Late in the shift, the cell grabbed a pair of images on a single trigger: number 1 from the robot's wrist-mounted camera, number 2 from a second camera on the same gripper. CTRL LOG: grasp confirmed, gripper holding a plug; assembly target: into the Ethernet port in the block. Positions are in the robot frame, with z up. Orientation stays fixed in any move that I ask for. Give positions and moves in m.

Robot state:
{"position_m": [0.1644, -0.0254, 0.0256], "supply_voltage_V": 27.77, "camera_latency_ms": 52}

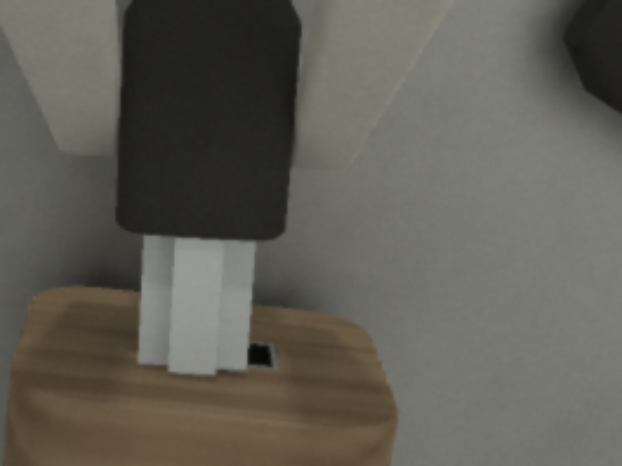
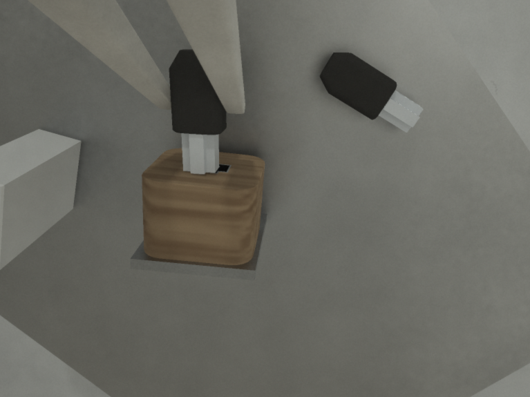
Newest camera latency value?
52 ms
